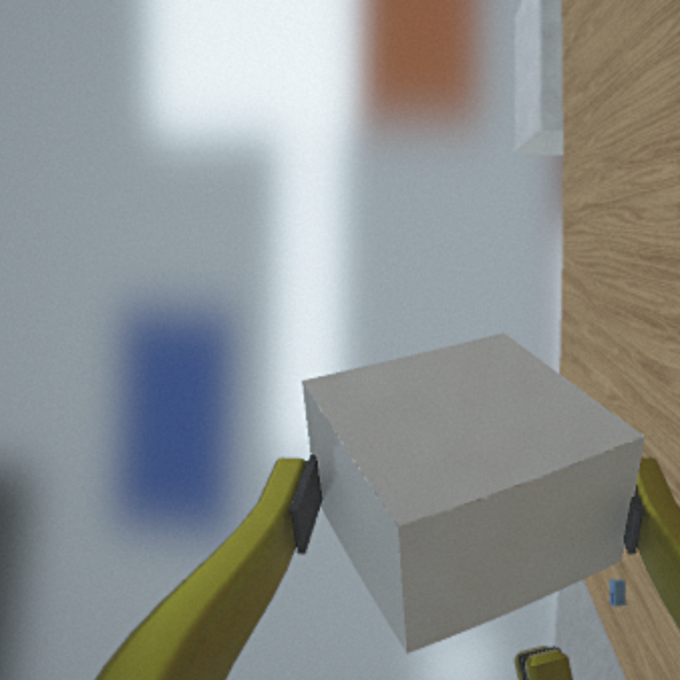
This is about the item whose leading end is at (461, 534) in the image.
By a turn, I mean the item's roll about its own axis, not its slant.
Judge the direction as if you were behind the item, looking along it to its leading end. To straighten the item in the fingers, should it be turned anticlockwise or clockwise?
Clockwise
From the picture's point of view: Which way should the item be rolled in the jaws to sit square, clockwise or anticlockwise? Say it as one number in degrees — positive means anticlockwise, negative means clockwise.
-29
